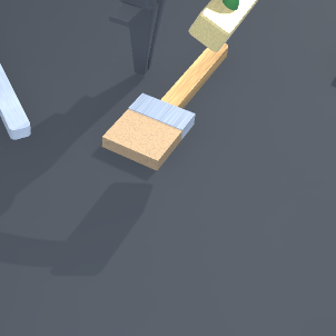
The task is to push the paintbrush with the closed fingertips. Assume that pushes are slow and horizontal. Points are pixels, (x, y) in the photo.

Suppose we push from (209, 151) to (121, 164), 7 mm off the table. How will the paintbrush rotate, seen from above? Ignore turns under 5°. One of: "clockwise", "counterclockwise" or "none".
clockwise
